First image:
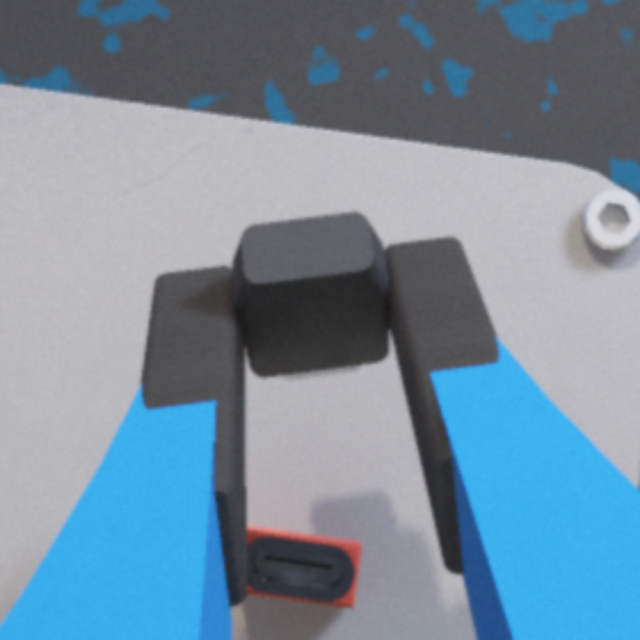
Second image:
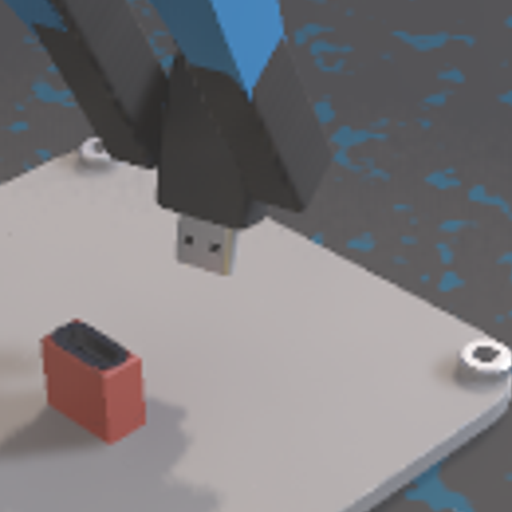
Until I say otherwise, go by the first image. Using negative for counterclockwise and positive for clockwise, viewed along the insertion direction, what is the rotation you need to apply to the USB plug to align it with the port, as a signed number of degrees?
+15°
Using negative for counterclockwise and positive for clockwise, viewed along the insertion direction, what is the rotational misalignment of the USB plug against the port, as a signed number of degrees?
-15°
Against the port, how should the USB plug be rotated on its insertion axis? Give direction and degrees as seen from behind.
Clockwise 15°
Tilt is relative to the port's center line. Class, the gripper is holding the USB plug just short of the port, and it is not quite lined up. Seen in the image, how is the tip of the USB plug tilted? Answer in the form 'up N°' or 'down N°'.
down 16°
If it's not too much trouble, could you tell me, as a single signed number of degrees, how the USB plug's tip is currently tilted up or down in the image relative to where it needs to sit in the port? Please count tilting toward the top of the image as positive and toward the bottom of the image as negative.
-16°
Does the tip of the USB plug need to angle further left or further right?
Further left
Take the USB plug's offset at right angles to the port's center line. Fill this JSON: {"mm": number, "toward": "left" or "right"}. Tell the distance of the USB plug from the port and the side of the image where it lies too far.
{"mm": 2, "toward": "right"}
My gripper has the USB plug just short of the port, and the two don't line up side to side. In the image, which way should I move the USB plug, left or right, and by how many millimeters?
Left, 2 mm
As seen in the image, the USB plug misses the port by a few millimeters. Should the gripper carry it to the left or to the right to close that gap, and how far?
To the left, 2 mm
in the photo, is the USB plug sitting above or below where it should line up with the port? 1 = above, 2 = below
1
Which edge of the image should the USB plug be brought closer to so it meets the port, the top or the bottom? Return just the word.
bottom
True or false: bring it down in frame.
True
